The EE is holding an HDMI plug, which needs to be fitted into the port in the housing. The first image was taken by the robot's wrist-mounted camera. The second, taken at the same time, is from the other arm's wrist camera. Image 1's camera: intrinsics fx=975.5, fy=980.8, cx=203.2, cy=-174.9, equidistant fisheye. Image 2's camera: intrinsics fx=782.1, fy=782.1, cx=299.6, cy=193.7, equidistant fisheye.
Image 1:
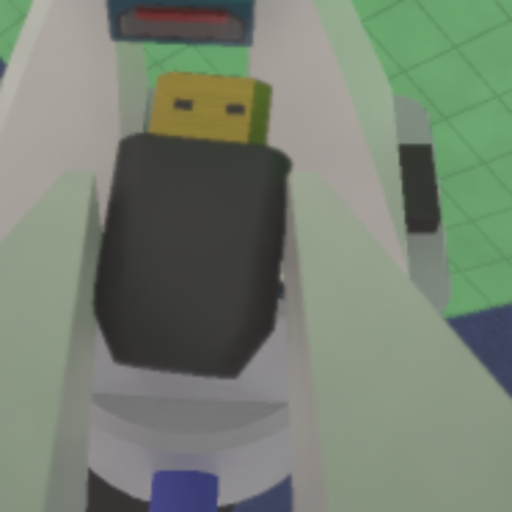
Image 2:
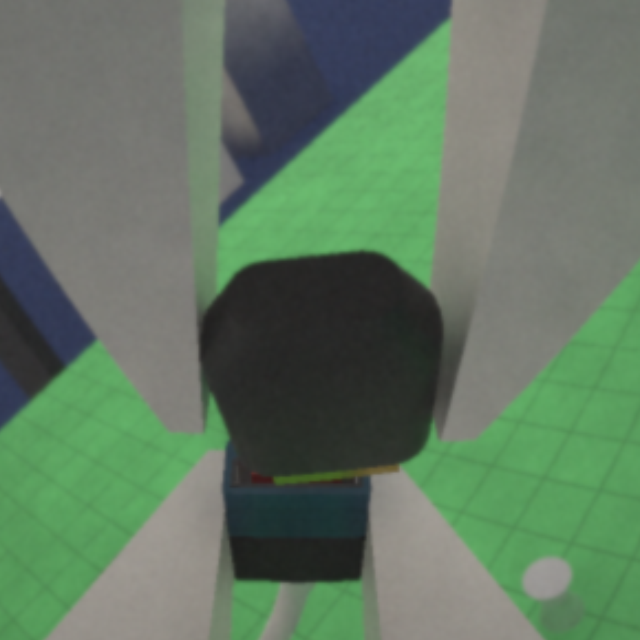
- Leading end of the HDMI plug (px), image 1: (215, 80)
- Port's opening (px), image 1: (180, 23)
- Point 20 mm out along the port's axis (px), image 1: (168, 161)
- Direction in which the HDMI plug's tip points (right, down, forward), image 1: [0.13, -0.80, 0.59]
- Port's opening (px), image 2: (296, 466)
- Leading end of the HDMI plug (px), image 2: (335, 461)
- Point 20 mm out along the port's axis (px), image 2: (295, 353)
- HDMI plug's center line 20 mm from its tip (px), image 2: (325, 381)
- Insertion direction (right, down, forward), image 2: [0.00, 0.83, 0.55]
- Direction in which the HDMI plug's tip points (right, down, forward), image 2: [0.09, 0.66, 0.75]
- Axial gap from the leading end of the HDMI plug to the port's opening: 5.9 mm
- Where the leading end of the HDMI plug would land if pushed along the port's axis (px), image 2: (334, 490)
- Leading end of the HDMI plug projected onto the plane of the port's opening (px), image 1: (217, 43)
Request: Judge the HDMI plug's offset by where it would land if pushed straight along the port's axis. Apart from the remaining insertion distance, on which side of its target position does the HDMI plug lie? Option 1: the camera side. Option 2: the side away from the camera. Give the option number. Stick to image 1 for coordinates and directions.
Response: 2
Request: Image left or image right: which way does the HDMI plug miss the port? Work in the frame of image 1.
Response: Image right
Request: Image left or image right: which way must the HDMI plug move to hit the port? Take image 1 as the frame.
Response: Image left
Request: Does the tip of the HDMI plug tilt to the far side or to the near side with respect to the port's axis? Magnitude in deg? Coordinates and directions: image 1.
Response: 15.2° to the near side
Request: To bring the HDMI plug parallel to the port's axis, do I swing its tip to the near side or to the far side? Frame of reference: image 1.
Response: Far side
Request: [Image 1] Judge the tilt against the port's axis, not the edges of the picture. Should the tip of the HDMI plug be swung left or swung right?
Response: It should be swung left.
